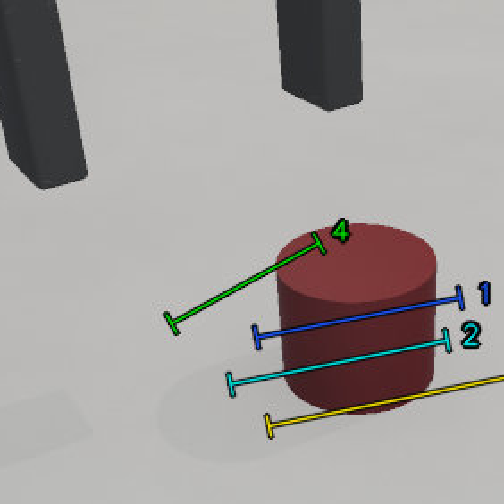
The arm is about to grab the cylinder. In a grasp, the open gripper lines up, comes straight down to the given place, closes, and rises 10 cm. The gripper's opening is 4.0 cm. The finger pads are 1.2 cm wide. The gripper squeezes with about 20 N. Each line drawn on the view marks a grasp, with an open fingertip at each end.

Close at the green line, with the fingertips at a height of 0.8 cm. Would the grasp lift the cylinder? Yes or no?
No
